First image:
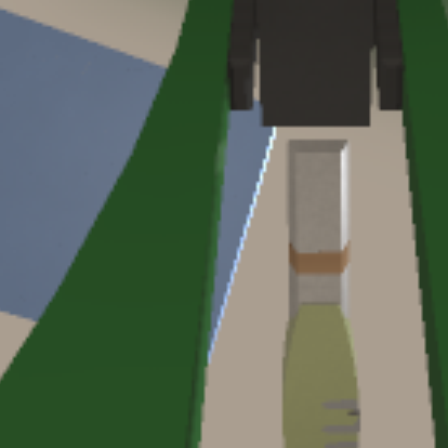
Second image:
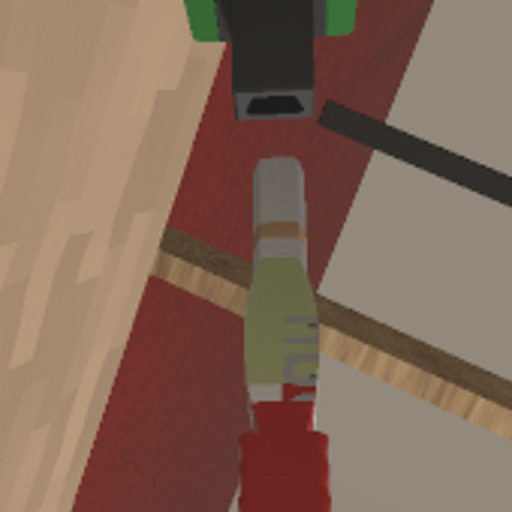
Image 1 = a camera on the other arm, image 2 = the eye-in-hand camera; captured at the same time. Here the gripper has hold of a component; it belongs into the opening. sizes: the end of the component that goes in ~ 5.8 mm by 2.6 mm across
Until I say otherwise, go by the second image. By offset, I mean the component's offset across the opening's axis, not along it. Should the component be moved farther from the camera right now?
No
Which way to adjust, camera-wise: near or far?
Near.
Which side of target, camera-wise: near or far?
Far.
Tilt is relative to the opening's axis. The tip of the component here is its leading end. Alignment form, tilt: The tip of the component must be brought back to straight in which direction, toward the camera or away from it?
The tip must be brought back 16.7° toward the camera.
